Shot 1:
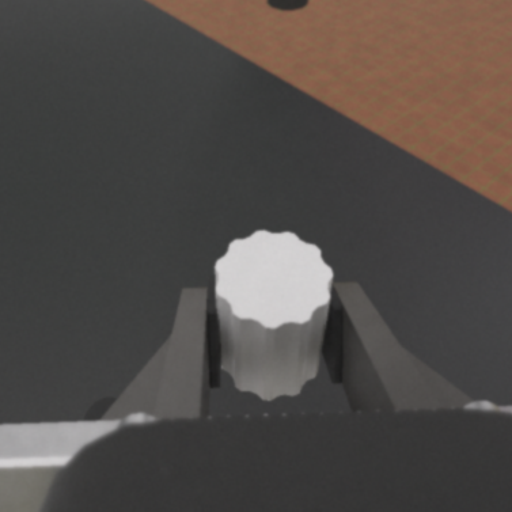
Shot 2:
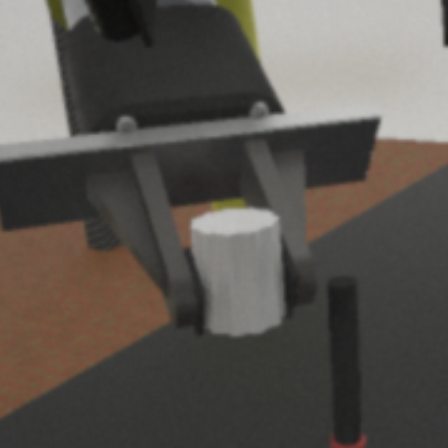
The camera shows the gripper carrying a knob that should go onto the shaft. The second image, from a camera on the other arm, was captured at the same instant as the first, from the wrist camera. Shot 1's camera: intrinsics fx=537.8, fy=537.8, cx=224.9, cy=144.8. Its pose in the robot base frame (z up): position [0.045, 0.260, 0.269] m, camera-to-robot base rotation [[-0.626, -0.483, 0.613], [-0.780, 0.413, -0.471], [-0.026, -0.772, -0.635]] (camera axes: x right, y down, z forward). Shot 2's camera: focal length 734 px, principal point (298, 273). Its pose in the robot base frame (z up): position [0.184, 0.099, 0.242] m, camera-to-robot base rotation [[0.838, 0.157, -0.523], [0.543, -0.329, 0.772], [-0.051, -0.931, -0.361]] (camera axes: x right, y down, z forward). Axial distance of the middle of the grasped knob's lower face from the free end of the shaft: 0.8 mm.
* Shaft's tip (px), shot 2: (342, 281)
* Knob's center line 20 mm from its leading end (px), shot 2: (235, 236)
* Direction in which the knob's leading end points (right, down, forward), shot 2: [0.05, 0.93, 0.36]
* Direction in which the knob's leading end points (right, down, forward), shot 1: [0.03, 0.77, 0.63]
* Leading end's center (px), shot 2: (242, 317)
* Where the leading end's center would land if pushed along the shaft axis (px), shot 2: (243, 320)
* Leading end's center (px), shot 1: (269, 349)
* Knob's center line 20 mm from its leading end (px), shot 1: (272, 287)
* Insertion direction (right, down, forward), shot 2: [0.05, 0.93, 0.36]
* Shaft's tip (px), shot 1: (106, 419)
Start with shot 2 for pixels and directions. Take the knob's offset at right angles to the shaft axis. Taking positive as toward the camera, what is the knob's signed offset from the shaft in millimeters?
+21 mm
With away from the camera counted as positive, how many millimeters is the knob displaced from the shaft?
-21 mm
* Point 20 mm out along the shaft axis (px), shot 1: (84, 361)
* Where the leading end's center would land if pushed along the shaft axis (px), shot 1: (269, 351)
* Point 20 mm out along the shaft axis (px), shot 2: (340, 207)
